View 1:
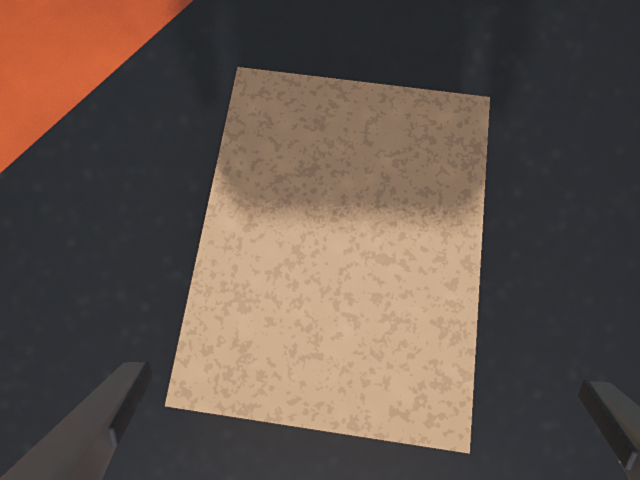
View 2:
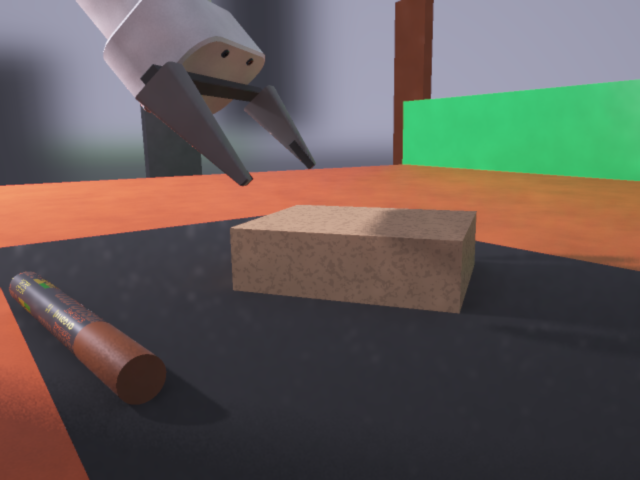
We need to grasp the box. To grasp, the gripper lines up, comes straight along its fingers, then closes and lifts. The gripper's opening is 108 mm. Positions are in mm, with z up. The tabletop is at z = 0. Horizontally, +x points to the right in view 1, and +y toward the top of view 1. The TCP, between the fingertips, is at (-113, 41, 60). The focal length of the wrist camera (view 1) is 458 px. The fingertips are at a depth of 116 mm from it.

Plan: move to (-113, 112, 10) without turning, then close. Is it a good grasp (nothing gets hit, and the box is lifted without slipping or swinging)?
Yes
